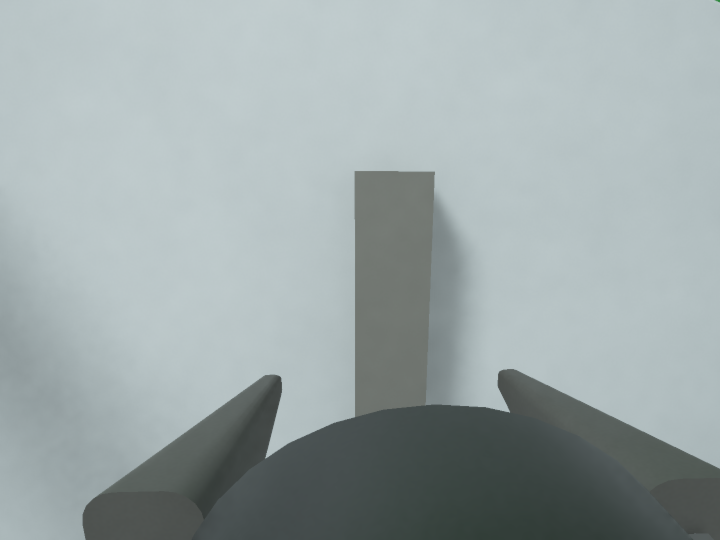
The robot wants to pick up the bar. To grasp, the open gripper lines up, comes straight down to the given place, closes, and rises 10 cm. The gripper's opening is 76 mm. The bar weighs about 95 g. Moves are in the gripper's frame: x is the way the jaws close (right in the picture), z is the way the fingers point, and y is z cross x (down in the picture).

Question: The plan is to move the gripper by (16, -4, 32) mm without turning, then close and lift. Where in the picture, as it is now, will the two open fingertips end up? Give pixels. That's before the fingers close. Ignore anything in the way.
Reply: (332, 337) and (511, 333)

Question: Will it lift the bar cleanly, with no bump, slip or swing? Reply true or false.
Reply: true
